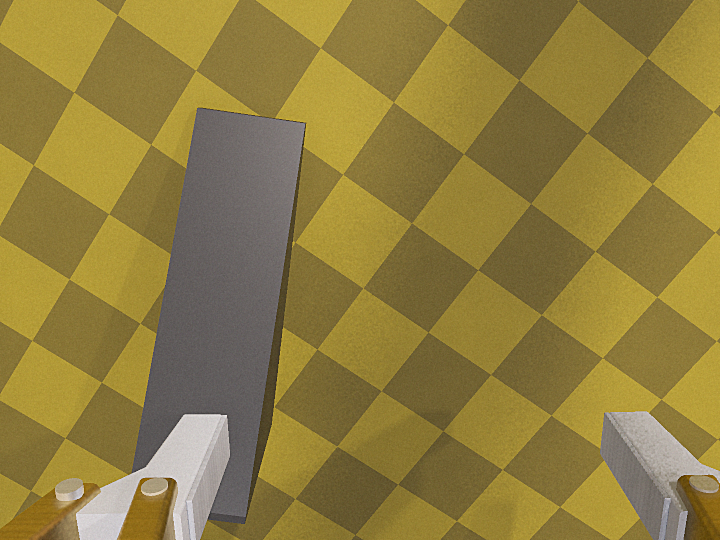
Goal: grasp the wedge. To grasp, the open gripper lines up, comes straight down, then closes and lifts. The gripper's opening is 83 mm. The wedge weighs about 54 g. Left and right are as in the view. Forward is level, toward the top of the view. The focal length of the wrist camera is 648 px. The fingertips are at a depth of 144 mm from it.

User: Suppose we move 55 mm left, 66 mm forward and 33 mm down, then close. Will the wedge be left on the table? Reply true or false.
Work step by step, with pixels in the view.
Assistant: Open fingertips: [16, 120] and [357, 116]
Their height above the table: 11 mm
Way in: clear.
Between the pads: nothing. They close 4 mm short of it.
Answer: true
